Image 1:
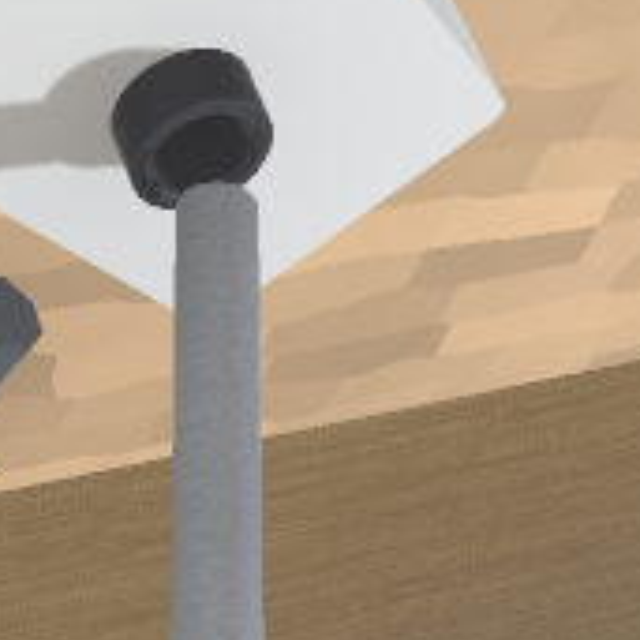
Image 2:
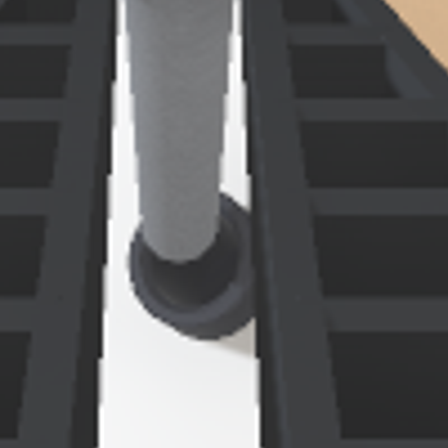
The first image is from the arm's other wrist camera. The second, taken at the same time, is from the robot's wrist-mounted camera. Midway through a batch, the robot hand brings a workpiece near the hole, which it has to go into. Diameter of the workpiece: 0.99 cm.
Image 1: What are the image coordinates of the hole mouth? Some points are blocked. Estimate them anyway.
[203, 159]
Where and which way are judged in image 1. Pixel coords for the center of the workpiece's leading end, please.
[217, 210]
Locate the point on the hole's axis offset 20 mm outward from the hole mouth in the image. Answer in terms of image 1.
[262, 299]
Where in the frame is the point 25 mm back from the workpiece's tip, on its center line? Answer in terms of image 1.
[217, 396]
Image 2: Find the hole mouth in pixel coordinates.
[191, 255]
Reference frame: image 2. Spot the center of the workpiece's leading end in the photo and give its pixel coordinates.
[179, 221]
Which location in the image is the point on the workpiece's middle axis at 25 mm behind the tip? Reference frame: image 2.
[179, 166]
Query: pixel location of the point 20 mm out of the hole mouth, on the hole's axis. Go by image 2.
[136, 215]
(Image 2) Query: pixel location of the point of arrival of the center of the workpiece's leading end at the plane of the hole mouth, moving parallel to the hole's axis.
[192, 231]
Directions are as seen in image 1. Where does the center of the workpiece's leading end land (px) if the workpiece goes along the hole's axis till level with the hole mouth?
[202, 176]
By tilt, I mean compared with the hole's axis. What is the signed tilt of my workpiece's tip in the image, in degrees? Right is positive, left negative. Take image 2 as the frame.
-19.7°
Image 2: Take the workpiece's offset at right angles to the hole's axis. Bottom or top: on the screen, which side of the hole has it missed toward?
top
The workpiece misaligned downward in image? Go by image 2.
No
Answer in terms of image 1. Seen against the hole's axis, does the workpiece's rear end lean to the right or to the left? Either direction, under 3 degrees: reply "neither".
Left
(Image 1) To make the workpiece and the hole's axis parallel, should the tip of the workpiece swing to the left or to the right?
Left
